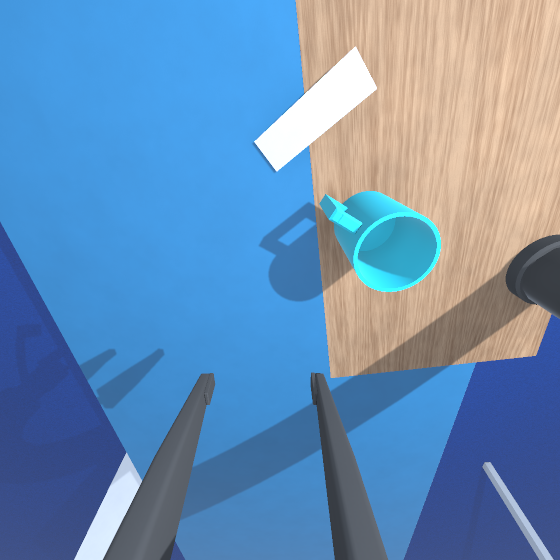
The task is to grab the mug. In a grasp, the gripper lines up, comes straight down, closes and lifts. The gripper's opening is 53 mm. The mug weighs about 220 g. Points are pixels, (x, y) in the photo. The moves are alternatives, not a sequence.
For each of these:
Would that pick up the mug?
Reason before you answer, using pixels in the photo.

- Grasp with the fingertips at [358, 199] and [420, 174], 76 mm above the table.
Way in: clear.
Between the pads: nothing. They close 11 mm to the side of it.
Answer: No.

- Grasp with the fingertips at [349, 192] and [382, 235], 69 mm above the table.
Way in: clear.
The fingers overlap it by 29 mm from their tips.
Width at the pads: 3 mm
Once gripped, the pads press on it about 5° from head-on.
Weight: about 220 g
Center of mass: [371, 231], 29 mm horizontally from the middle of where it's gripped
The pads can hold that.
Answer: Yes.

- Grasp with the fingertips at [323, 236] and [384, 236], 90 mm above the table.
Way in: clear.
The fingers overlap it by 8 mm from their tips.
Width at the pads: 6 mm
Once gripped, the pads press on it head-on.
Weight: about 220 g
Center of mass: [371, 231], 29 mm horizontally from the middle of where it's gripped
The pads can hold that.
Answer: Yes.

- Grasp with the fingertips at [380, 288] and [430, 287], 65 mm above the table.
Way in: clear.
Between the pads: nothing. They close 11 mm to the side of it.
Answer: No.

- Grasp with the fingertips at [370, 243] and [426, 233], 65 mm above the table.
Way in: clear.
The fingers overlap it by 32 mm from their tips.
Width at the pads: 4 mm
Once gripped, the pads press on it head-on.
Weight: about 220 g
Center of mass: [371, 231], 40 mm horizontally from the middle of where it's gripped
The pads can hold that.
Answer: Yes.

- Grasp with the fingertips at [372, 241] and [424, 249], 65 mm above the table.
Way in: clear.
The fingers overlap it by 33 mm from their tips.
Width at the pads: 4 mm
Once gripped, the pads press on it about 5° from head-on.
Weight: about 220 g
Center of mass: [371, 231], 41 mm horizontally from the middle of where it's gripped
The pads can hold that.
Answer: Yes.

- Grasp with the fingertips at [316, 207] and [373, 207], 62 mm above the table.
Way in: a finger hits the mug at [390, 214].
Answer: No.

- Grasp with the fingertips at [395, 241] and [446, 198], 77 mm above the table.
Way in: clear.
The fingers overlap it by 21 mm from their tips.
Width at the pads: 3 mm
Once gripped, the pads press on it head-on.
Weight: about 220 g
Center of mass: [371, 231], 37 mm horizontally from the middle of where it's gripped
The pads can hold that.
Answer: Yes.
